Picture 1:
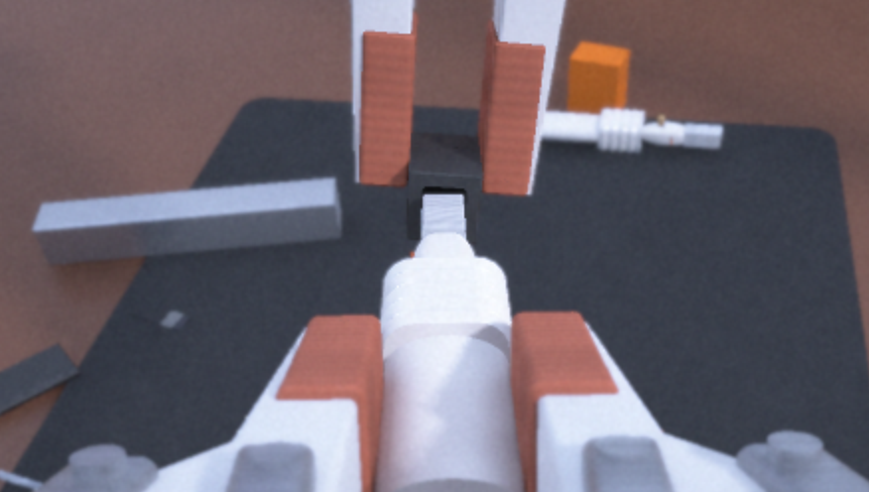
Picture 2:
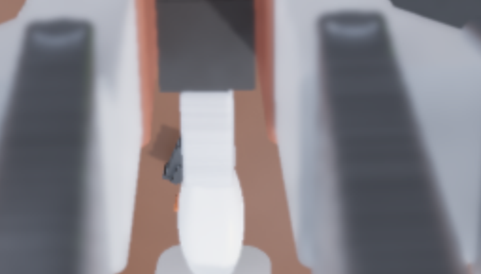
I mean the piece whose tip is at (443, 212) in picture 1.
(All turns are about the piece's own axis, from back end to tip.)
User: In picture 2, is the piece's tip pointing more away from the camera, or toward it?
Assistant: toward
